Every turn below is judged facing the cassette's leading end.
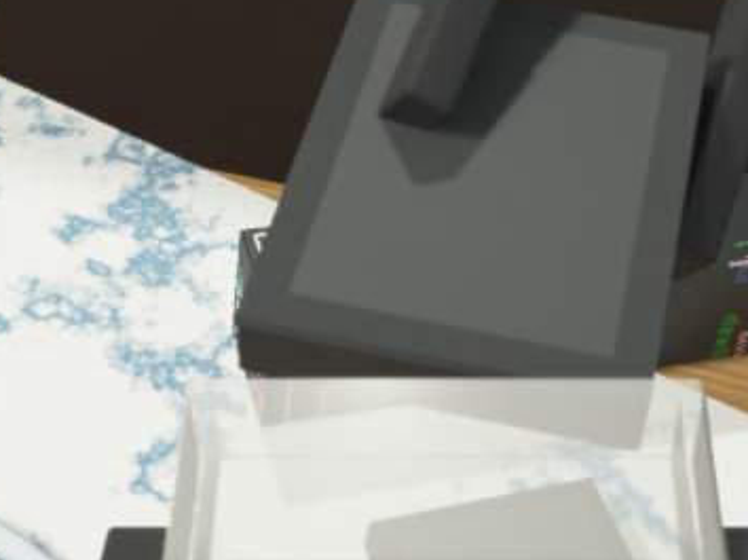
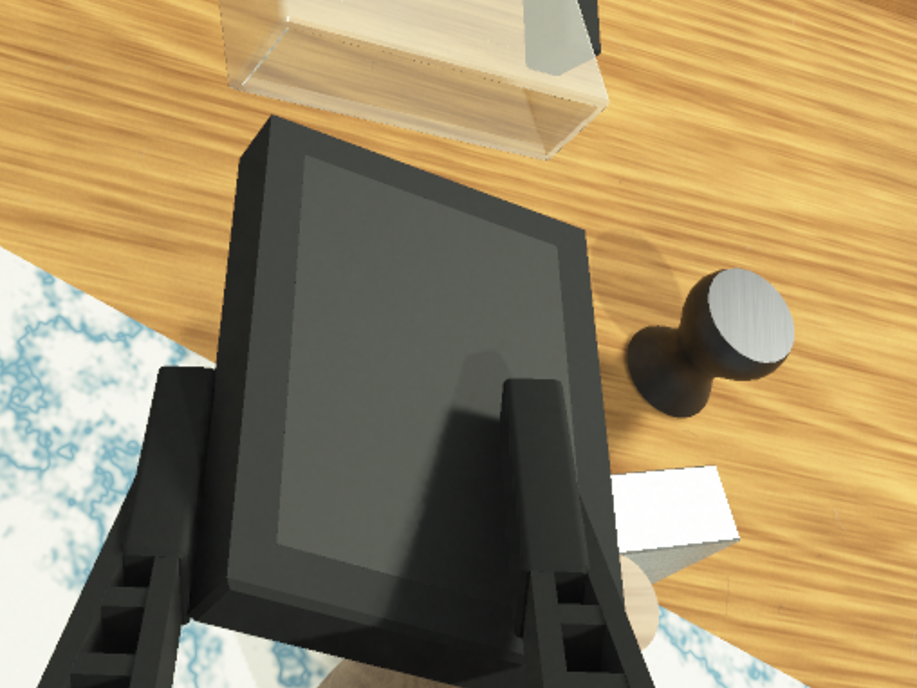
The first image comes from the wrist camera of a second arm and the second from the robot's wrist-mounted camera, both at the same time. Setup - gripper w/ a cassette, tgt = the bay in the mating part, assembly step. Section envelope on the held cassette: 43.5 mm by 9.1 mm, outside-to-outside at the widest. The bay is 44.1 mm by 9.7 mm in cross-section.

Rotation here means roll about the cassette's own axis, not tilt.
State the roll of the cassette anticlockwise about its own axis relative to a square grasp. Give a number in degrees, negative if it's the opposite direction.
27
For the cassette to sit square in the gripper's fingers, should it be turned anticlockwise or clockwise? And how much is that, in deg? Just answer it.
27° clockwise
